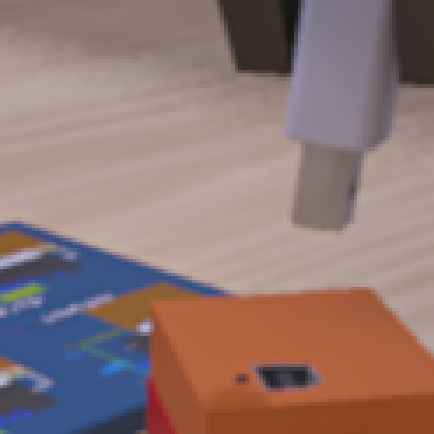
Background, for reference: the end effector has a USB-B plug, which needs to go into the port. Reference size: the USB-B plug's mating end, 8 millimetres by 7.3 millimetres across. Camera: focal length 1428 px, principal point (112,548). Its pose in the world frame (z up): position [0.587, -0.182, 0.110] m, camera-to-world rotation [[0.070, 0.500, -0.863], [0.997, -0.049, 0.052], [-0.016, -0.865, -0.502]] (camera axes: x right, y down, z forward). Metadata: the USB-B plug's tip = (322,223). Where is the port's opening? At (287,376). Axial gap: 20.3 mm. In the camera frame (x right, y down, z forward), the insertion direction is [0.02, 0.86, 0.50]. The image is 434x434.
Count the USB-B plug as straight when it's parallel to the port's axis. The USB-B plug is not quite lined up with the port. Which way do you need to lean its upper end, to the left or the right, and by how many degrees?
To the left, 6°

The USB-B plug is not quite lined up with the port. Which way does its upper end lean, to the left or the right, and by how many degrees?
To the right, 6°

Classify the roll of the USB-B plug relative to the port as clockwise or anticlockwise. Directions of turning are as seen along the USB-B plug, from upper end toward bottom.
Clockwise

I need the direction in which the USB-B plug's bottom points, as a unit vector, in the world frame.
[0.00, -0.11, -0.99]

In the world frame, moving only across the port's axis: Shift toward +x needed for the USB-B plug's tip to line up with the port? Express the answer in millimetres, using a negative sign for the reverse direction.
7.4

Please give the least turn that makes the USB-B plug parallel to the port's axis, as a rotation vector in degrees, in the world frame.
[6, 0, 0]

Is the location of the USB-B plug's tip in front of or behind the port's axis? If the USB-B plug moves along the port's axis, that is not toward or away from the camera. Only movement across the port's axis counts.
Behind

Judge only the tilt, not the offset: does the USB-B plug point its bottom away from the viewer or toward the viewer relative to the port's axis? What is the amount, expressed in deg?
Toward, 1 deg
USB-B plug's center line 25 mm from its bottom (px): (352,41)
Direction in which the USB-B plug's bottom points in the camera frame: [-0.09, 0.87, 0.49]
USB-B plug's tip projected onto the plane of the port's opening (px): (314,355)
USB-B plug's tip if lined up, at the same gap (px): (294,240)
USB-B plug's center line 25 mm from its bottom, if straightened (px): (332,40)
